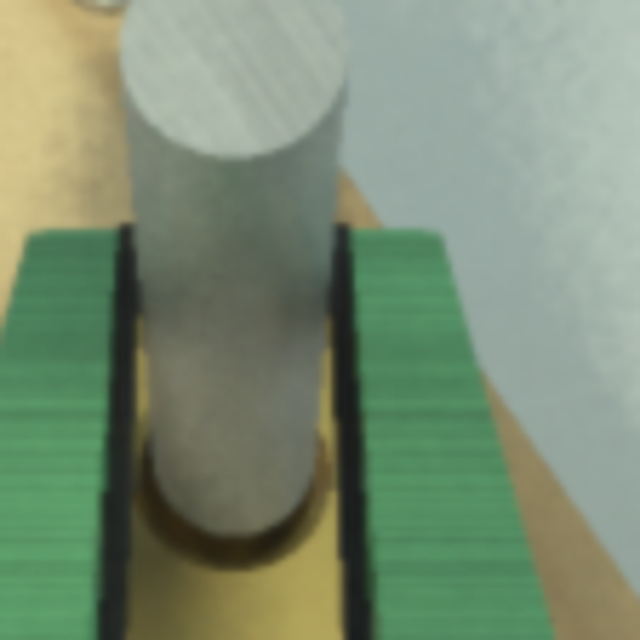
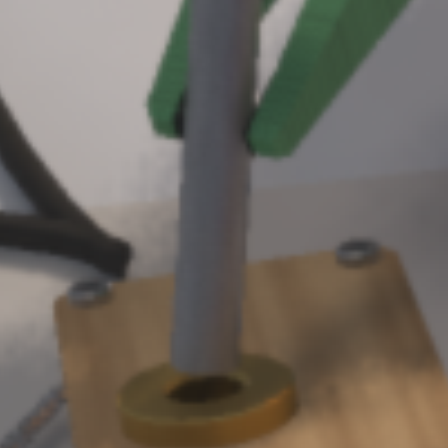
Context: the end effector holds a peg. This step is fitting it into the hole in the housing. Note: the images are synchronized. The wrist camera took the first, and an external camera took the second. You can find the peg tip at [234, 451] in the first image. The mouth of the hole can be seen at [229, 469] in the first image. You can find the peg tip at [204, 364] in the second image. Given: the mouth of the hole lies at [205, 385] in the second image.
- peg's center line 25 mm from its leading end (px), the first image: [234, 322]
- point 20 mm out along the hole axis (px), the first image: [281, 319]
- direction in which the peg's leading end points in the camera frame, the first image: [0.00, 0.51, 0.86]
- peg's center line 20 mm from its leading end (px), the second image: [213, 215]
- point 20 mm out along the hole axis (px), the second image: [186, 240]
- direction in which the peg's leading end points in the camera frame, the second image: [-0.07, 0.96, 0.29]
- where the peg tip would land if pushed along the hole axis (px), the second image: [206, 385]
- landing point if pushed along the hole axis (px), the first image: [227, 472]

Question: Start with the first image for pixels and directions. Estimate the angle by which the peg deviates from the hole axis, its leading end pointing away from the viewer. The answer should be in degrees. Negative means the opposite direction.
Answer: +10

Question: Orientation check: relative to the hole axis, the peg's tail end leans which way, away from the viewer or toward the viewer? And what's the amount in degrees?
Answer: 10 degrees toward

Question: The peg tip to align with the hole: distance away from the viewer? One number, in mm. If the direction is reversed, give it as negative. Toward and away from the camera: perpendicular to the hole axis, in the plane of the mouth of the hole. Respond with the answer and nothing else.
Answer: +0.2

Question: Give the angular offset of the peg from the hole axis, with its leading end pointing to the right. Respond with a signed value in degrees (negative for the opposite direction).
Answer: +5

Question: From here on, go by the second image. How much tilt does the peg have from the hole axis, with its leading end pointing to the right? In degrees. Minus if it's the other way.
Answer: -11

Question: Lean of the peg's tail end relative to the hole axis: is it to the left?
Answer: no
